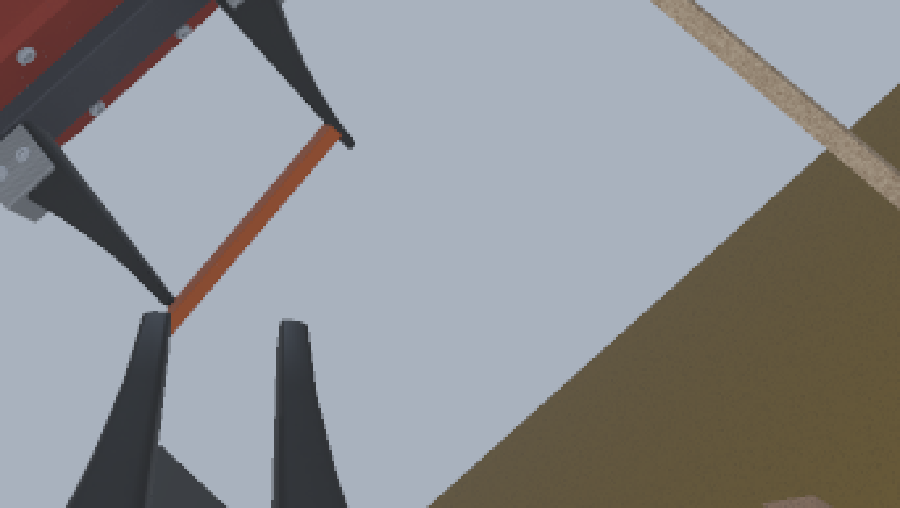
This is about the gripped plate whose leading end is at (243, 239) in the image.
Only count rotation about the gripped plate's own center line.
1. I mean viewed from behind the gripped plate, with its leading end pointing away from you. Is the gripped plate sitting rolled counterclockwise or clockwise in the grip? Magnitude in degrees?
8° clockwise
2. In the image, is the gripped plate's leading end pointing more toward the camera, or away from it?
Toward
